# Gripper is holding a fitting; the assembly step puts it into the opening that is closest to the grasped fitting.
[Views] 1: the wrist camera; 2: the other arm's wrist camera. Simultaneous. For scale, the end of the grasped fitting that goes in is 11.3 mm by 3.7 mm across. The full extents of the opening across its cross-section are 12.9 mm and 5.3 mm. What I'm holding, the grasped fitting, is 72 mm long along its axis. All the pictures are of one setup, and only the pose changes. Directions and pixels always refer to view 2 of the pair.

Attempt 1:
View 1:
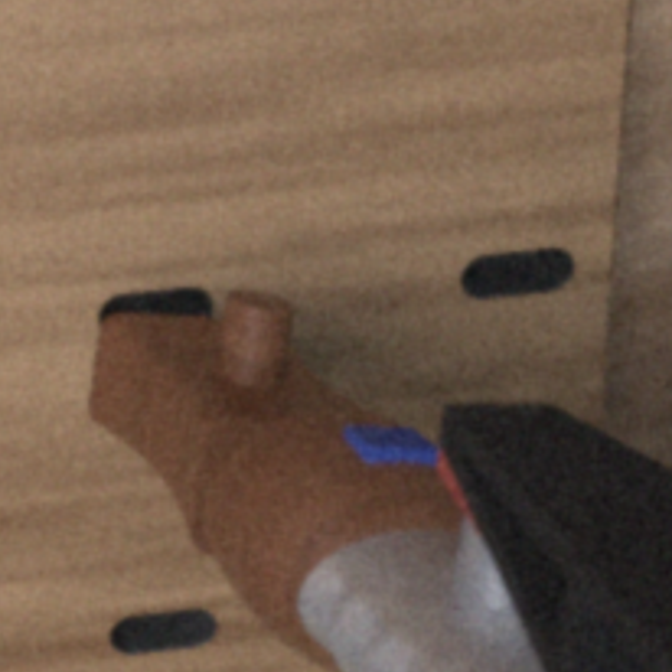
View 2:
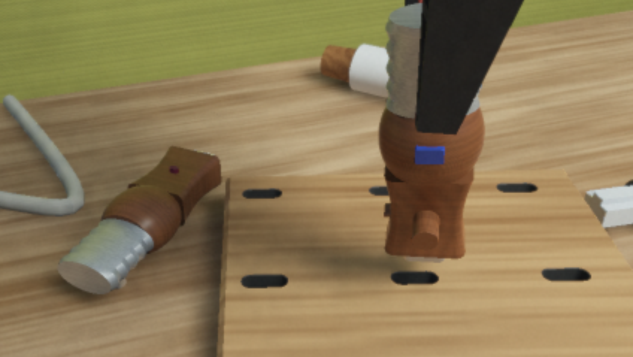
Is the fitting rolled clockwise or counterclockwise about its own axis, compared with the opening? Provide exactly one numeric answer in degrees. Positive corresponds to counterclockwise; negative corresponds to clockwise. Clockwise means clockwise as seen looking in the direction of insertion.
-12.7

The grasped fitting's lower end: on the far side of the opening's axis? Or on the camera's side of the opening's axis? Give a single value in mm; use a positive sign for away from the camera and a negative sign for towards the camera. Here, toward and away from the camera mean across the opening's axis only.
0

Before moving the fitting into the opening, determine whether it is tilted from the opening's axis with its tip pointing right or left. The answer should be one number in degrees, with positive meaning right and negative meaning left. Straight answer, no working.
4.1
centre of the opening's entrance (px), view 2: (414, 277)
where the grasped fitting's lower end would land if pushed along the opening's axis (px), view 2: (420, 277)
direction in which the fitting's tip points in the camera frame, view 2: [0.15, 0.68, 0.71]

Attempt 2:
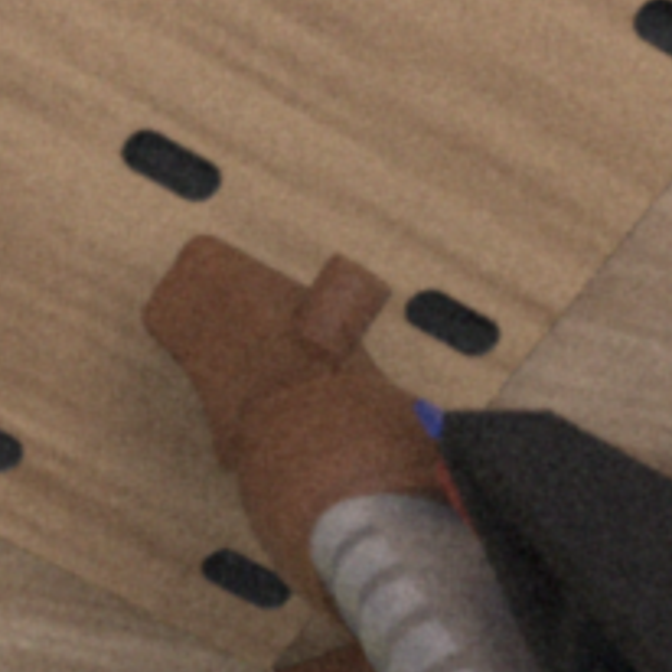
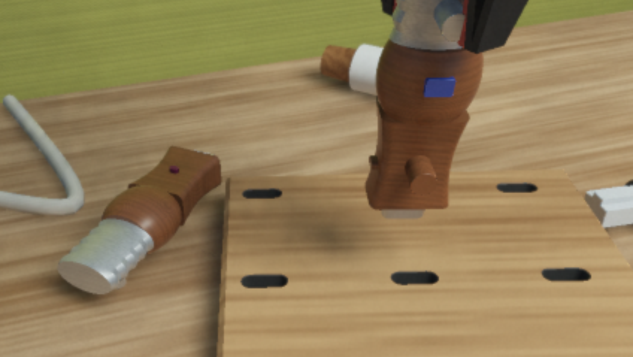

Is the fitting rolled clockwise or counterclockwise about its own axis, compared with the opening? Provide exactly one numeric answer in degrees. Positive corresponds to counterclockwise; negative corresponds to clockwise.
0.8

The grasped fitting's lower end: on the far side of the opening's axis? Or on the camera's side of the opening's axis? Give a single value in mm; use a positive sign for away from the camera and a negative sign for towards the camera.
3

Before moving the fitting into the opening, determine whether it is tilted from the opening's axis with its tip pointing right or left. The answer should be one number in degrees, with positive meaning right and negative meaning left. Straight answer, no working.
-2.4
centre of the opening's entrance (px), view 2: (414, 277)
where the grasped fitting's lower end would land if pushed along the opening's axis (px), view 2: (395, 268)
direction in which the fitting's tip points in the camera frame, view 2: [0.01, 0.74, 0.68]
